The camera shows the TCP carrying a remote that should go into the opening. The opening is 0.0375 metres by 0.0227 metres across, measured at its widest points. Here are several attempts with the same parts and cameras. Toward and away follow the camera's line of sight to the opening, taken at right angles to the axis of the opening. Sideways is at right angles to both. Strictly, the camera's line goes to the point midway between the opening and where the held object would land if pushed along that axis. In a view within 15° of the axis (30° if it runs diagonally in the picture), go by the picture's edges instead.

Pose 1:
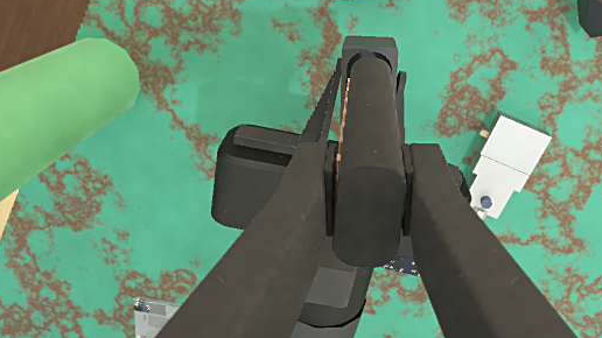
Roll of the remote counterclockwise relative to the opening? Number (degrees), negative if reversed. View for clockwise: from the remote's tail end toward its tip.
-3
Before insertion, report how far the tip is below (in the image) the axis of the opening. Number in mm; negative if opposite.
-3.1
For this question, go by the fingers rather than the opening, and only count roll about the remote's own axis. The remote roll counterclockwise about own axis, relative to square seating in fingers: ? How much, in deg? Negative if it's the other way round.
-5
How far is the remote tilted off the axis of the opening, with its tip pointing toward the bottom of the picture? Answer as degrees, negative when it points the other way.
-4
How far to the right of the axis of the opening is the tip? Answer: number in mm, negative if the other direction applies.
0.3
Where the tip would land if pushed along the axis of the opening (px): (369,82)

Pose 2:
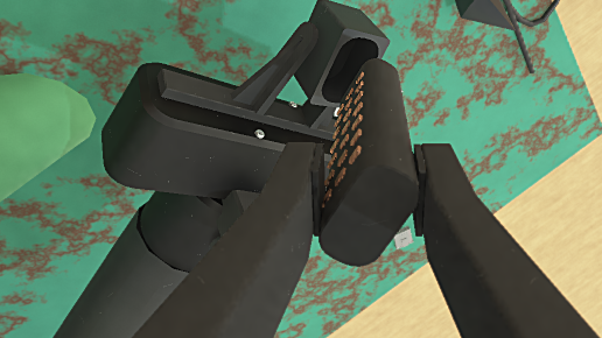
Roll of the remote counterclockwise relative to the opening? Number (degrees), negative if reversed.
-7
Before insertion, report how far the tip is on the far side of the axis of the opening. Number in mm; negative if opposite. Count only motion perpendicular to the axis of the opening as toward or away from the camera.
1.9
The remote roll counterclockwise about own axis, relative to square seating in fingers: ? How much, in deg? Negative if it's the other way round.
-31
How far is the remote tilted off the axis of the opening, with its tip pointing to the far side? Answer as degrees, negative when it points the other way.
30
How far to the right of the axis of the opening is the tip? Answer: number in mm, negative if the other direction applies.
1.2
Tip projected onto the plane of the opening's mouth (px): (353,72)

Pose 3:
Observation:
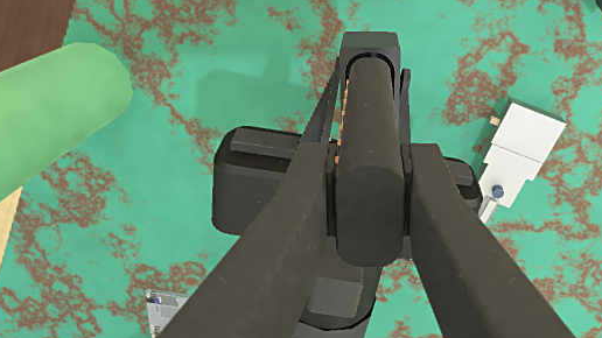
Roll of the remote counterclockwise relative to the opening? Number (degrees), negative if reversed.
0
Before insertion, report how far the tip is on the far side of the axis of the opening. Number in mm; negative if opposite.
0.0
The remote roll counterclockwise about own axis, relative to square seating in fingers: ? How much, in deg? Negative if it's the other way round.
0
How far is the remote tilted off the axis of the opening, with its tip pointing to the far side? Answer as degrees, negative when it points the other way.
0
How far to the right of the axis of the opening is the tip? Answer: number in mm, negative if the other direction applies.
0.0
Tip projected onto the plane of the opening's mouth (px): (370,91)

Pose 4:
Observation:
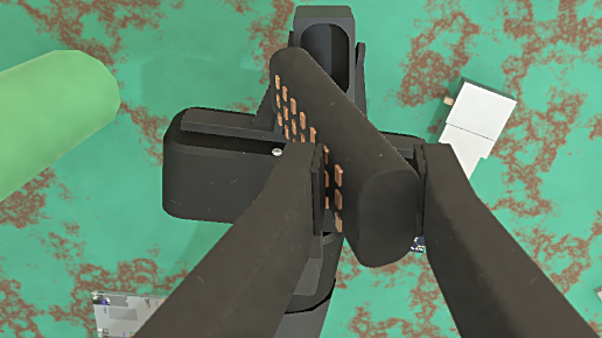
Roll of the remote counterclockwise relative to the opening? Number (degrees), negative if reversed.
1
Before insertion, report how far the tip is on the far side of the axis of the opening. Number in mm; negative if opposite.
7.7
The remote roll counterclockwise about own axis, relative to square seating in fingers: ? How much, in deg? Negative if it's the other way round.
-1
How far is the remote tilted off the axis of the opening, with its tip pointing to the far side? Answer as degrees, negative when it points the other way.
-3
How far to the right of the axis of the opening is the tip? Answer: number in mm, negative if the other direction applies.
-14.8
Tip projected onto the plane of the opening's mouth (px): (291,76)

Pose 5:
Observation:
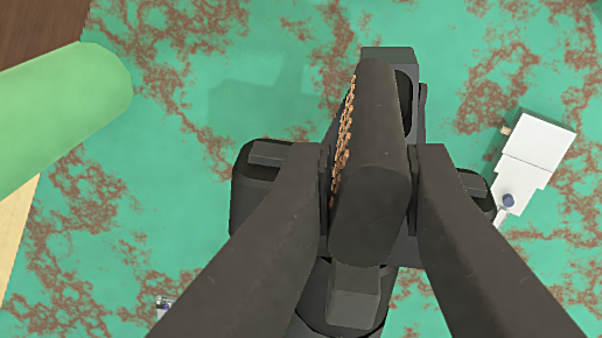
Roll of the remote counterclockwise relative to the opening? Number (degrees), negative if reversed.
-16
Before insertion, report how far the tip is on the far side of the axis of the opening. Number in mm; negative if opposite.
-8.3
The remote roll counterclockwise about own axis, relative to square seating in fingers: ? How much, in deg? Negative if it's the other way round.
-16
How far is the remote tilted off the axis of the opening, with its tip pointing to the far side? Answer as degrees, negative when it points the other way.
0
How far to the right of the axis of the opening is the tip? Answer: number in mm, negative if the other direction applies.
-8.7
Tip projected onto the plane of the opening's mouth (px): (369,91)

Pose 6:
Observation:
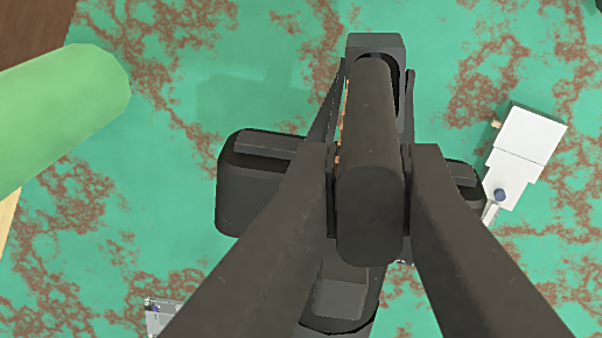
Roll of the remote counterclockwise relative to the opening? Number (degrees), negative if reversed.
0
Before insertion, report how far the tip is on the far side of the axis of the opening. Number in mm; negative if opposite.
-0.1
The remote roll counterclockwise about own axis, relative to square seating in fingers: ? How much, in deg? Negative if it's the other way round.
0
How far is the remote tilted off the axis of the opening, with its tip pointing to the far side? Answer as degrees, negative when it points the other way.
-1
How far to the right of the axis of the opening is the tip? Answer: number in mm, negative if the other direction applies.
-2.4
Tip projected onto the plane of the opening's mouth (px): (370,91)

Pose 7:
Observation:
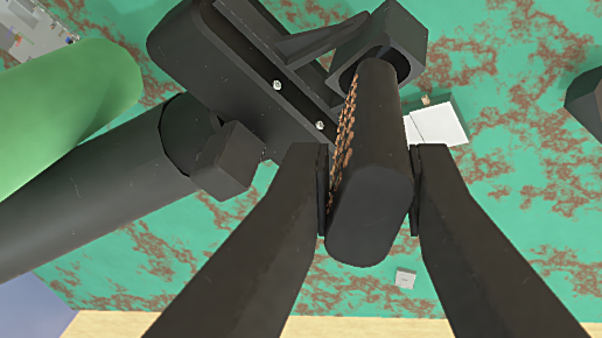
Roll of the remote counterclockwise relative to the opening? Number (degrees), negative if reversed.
23
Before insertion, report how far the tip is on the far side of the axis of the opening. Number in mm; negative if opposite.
4.9
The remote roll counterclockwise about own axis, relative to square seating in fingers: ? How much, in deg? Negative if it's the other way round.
-20
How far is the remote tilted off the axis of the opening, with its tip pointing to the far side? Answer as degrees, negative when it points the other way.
21
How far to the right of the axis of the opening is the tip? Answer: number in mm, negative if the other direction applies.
-0.4
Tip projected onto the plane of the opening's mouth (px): (371,83)

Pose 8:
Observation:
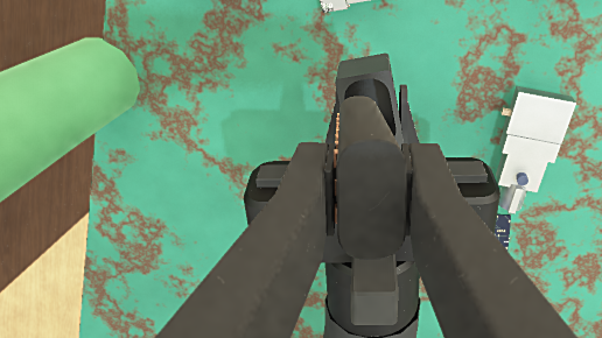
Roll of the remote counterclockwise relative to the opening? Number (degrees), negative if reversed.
-11
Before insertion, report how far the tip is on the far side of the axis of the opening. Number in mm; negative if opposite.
3.0
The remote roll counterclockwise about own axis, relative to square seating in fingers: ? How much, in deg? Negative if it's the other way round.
0
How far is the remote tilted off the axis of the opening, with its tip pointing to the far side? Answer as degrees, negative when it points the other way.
14
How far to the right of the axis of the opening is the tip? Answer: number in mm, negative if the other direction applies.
-5.4
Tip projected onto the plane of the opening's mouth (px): (359,119)
